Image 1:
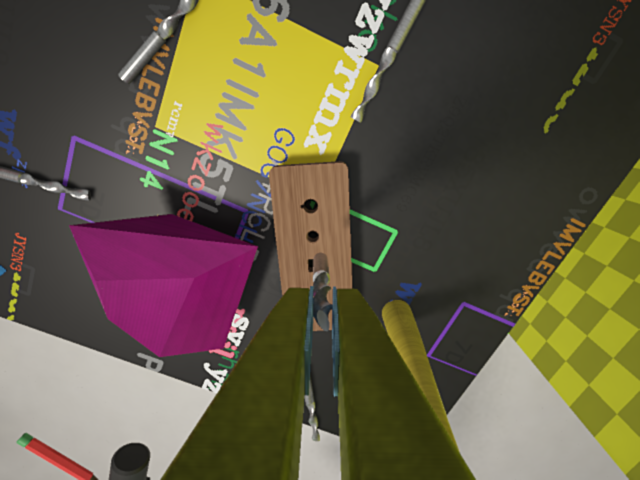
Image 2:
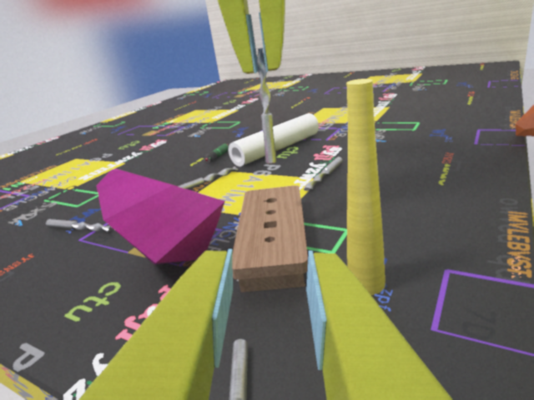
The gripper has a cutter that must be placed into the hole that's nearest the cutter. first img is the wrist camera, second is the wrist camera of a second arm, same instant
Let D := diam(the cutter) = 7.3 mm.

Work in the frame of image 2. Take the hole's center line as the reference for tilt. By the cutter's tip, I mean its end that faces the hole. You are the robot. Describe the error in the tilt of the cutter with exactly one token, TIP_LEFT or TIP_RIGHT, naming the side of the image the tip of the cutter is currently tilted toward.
TIP_LEFT
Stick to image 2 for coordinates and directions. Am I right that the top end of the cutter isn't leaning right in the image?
No
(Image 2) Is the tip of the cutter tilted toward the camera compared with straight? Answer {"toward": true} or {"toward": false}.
{"toward": true}
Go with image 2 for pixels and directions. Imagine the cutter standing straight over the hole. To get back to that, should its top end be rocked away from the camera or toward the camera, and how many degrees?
Toward the camera, 8.2 degrees.
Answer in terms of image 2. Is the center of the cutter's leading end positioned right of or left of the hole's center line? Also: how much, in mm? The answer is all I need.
5 mm right
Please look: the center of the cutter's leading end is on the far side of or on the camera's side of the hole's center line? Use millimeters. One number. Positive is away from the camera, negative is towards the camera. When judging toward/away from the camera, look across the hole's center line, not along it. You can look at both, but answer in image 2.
0
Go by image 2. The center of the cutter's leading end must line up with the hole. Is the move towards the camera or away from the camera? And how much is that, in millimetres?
0 mm
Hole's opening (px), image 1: (312, 236)
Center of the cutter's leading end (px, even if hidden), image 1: (320, 259)
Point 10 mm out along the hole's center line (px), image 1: (312, 242)
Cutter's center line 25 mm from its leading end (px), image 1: (321, 273)
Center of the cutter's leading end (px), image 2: (271, 162)
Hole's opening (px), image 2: (270, 211)
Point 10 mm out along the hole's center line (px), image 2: (269, 199)
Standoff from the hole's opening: 38 mm
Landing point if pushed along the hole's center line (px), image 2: (278, 210)
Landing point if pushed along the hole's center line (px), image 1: (321, 235)
